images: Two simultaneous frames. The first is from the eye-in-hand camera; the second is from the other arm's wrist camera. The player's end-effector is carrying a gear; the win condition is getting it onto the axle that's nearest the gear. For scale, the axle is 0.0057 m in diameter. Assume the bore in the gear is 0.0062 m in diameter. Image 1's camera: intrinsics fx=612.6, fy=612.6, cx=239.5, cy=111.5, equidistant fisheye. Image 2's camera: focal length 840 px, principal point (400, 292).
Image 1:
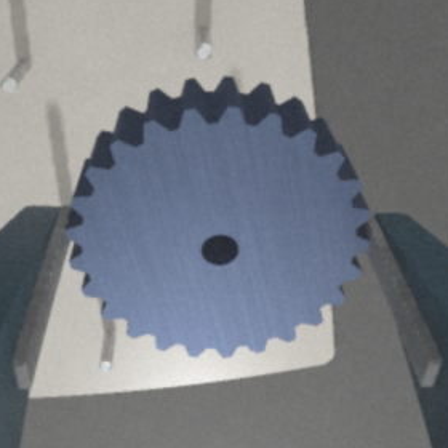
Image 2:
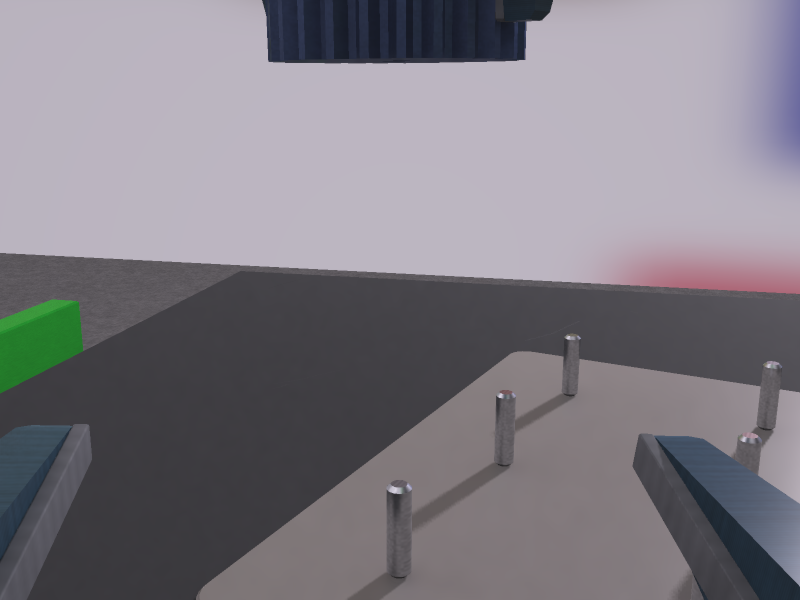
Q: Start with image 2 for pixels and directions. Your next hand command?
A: Shift the gear 0.6 mm right. Then push it straight on.
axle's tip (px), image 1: (203, 52)
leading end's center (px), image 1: (216, 207)
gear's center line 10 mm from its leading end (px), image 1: (219, 238)
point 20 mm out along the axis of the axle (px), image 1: (204, 74)
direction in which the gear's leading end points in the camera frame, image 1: [-0.07, -0.38, 0.92]
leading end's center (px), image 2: (397, 61)
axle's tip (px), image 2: (399, 483)
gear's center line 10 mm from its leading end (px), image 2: (396, 7)
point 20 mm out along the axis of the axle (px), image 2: (399, 398)
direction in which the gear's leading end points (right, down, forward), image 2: [0.01, 0.97, 0.25]
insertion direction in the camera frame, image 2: [0.00, 0.97, 0.24]
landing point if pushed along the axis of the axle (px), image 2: (396, 483)
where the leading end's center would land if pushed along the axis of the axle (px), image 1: (205, 52)
